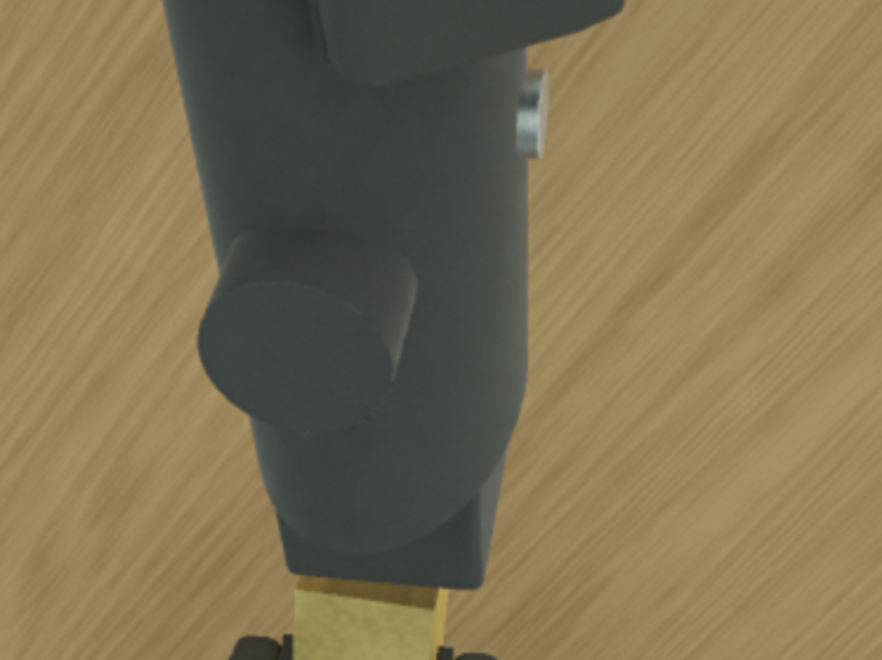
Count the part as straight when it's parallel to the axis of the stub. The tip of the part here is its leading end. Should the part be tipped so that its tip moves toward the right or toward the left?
Its tip should move toward the left.
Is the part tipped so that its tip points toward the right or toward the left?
Its tip points toward the right.
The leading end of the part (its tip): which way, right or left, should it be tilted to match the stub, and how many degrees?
Left, 7°
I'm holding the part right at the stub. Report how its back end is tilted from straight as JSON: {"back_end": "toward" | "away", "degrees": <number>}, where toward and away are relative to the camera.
{"back_end": "toward", "degrees": 13}
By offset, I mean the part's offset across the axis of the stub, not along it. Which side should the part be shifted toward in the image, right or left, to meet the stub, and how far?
Left, 2.0 mm
